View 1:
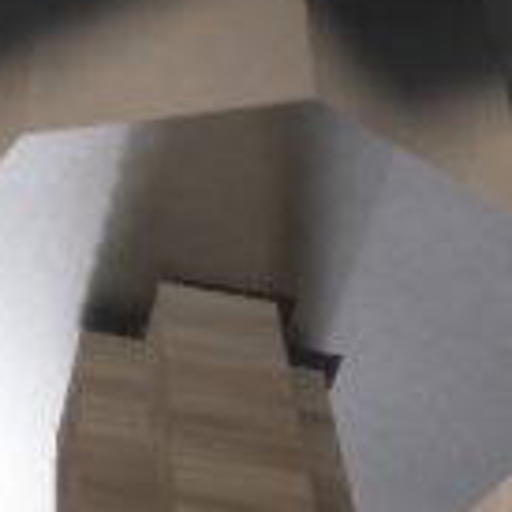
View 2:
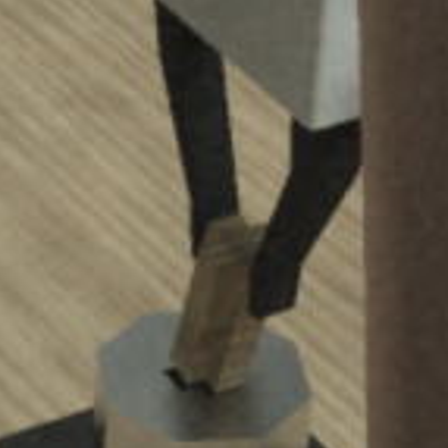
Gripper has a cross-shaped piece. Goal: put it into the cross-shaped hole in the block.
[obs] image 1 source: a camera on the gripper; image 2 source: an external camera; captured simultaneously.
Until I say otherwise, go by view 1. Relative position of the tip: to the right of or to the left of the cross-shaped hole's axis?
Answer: left

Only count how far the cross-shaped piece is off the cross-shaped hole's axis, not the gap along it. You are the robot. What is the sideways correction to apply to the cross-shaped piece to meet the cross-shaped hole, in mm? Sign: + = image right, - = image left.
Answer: +1.6 mm

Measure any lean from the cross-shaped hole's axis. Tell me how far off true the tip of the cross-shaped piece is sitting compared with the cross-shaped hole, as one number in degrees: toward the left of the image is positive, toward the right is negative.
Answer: 3°

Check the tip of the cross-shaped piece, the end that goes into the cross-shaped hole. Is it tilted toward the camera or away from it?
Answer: Away from it

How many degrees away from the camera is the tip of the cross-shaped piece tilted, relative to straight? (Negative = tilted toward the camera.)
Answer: 14°
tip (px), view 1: (189,398)
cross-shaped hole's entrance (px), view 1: (209,377)
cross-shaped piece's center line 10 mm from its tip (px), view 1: (197,484)
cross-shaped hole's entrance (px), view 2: (204,370)
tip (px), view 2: (210,361)
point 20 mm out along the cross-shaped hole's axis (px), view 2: (208,310)
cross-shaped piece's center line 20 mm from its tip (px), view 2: (224,313)
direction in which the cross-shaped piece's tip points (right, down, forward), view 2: [-0.08, 0.74, 0.67]
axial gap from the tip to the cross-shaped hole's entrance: 2.4 mm
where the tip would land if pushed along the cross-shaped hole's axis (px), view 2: (209,368)
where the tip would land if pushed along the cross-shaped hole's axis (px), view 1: (189,373)

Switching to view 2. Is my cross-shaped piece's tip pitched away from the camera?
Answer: Yes.
